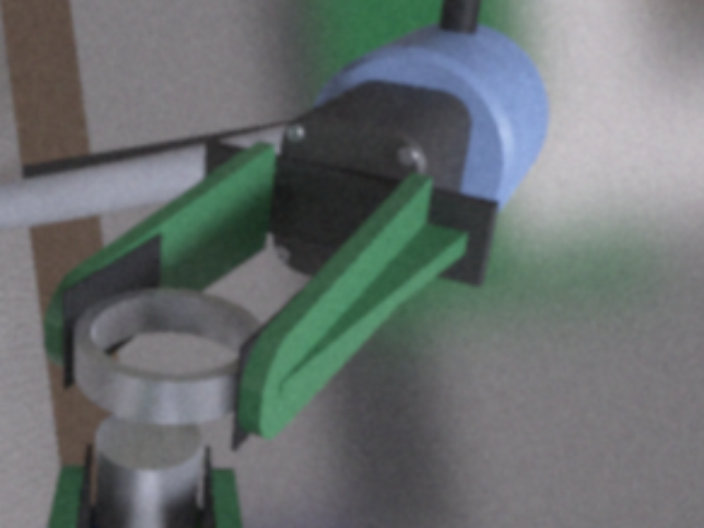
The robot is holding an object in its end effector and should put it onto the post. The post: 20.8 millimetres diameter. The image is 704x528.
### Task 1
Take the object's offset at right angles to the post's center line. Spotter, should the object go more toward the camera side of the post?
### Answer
Yes
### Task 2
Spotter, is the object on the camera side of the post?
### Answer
No
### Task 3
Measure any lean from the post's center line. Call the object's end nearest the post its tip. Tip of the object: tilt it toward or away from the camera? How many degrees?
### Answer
Away, 2°
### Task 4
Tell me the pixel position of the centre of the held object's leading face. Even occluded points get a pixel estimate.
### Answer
[169, 370]
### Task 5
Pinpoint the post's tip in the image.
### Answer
[149, 436]
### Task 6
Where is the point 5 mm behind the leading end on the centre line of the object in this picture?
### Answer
[170, 349]
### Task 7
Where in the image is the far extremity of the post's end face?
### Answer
[150, 405]
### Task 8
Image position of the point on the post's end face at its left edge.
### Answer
[96, 435]
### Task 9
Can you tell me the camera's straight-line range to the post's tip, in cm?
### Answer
18.6 cm
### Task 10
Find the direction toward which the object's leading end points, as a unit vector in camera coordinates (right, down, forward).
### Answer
[-0.06, 0.92, 0.39]
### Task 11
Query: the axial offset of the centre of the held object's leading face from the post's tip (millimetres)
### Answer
7.0
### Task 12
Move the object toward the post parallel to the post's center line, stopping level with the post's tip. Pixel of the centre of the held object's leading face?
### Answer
[168, 399]
